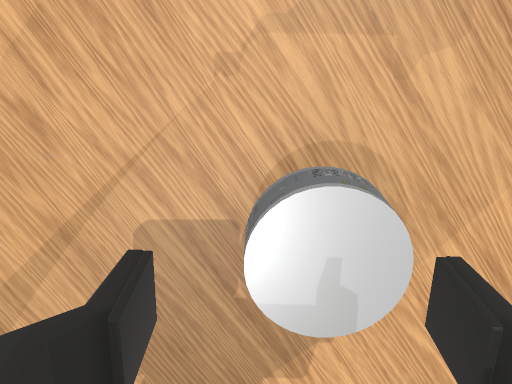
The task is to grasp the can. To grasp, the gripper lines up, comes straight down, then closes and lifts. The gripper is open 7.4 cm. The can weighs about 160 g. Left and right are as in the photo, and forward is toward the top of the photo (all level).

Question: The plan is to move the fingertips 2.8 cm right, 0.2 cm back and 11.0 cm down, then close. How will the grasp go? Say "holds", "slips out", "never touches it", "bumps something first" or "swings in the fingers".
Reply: slips out

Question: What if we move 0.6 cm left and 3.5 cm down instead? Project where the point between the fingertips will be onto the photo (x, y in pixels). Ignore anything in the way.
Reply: [268, 234]
